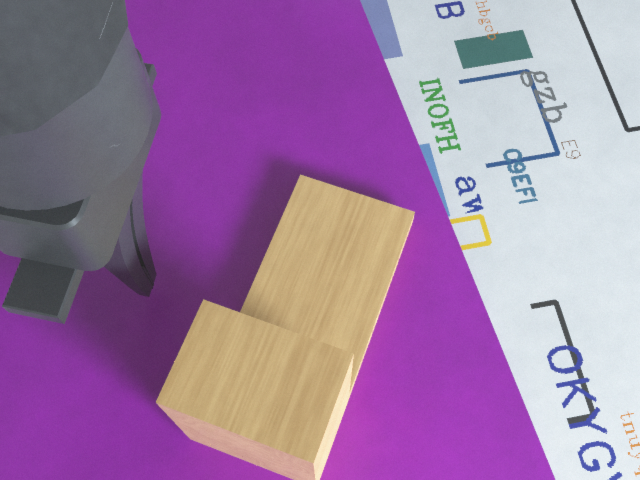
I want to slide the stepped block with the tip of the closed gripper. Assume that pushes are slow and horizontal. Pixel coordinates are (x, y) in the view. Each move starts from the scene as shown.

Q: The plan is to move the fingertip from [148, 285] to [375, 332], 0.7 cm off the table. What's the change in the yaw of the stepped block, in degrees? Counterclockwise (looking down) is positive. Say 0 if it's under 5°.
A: -53

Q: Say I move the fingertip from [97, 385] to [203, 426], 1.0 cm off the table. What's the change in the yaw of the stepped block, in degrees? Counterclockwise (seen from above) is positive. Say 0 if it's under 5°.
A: 9

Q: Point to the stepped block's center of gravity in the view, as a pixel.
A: [280, 366]

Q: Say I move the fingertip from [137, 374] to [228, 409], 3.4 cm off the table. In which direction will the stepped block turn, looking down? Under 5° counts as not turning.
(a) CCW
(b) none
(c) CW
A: a

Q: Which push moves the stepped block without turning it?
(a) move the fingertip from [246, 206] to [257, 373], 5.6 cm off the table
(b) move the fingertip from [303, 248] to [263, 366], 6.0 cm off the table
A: (b)

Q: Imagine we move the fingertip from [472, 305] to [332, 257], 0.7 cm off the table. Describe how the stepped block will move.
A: It slides, and turns counterclockwise by about 20° (seen from above).

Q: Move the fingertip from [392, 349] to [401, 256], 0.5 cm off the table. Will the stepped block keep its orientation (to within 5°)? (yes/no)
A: yes

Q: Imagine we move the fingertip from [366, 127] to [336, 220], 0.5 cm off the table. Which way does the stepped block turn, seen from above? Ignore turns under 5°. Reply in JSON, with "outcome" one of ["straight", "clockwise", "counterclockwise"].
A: {"outcome": "straight"}
